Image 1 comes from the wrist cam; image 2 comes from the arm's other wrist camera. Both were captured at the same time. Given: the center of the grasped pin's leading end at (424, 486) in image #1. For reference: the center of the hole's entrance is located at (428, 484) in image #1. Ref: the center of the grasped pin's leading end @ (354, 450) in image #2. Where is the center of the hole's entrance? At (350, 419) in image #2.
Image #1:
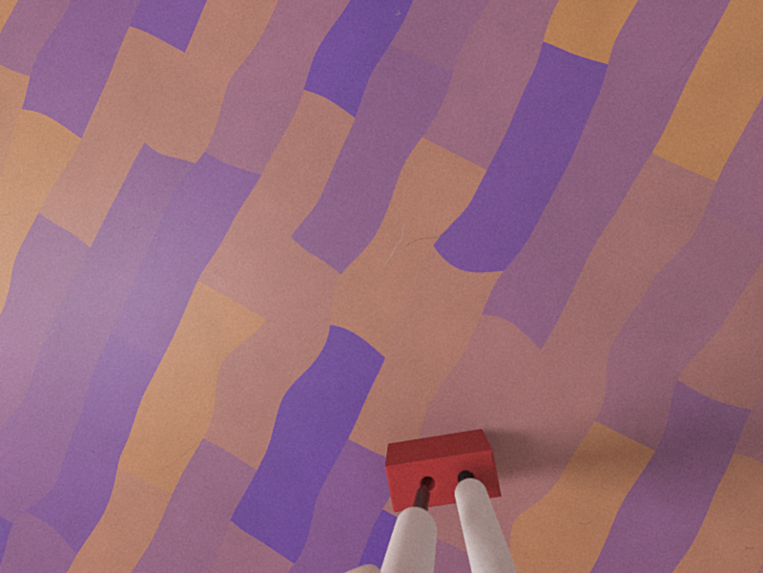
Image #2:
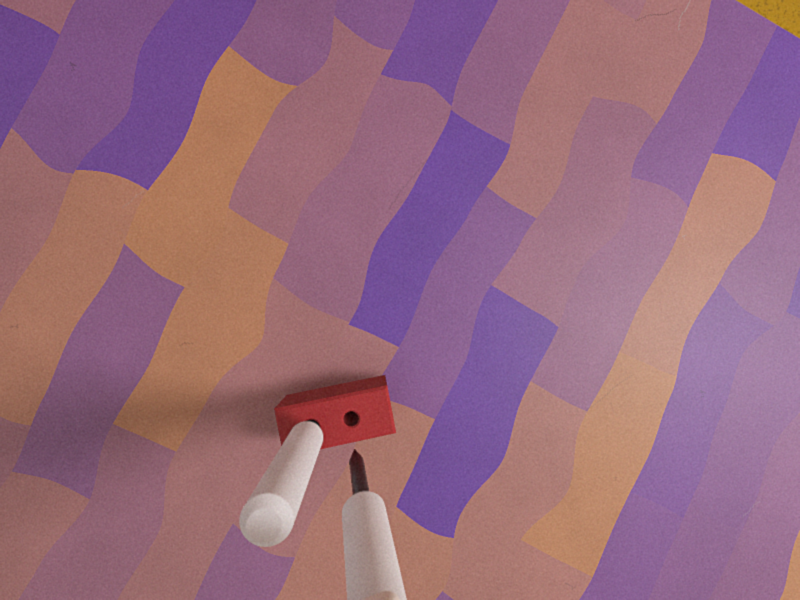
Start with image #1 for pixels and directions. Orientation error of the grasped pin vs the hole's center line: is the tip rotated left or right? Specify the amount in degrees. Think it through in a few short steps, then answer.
Tip at (424, 486)
30 mm back along its center line: (416, 528)
If it were straight, that would be at (429, 546)
The difference has a component of 11.6 px left
At about 3.67 px/mm, that's 11.6 / 3.67 = 3.2 mm
Its tail end leans asin(3.2 / 30) = 6° that way, so its tip points right
Answer: 6 degrees right
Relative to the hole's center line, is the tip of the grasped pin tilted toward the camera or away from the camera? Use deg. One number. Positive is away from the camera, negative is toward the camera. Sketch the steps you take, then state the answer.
If it were straight, the grasped pin would be seen about 29° from end-on
It's seen about 20° from end-on
Its tail end leans 29 - 20 = 9° toward the camera, so its tip points away from the camera
Answer: 9
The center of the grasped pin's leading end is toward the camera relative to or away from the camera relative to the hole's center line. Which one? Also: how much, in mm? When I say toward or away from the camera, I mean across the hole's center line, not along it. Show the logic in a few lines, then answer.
Image #1: tip at (424, 486), hole at (428, 484)
Image #2: tip at (354, 450), hole at (350, 419)
Let g be the gap along the axis, d the offset away from image #1's camera, and s the offset to the right in image #1
s ≈ -1.4 mm
In image #1 it looks 0.5 mm out along the axis: 0.48 g + 0.88 d + 0.01 s = 0.5
In image #2 it looks 9.6 mm out along the axis: 0.29 g - 0.92 d + 0.25 s = 9.6
Solving: g = 13.2 mm, d = -6.6 mm
Answer: 6.6 mm toward
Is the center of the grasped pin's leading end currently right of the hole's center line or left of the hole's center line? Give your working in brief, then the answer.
Tip at (424, 486), hole at (428, 484)
Gap along the axis ≈ 13.2 mm
Pushed straight in, it lands at (423, 467)
Its miss has a component of 3.6 px left
Scale that way ≈ 2.58 px/mm
Offset = 3.6 / 2.58 = 1.4 mm
Answer: left
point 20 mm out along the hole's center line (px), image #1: (431, 516)
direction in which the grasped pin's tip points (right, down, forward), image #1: [0.19, 0.14, 0.97]
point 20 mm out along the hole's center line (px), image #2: (347, 438)
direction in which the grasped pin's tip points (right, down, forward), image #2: [-0.19, -0.14, 0.97]
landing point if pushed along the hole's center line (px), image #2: (356, 436)
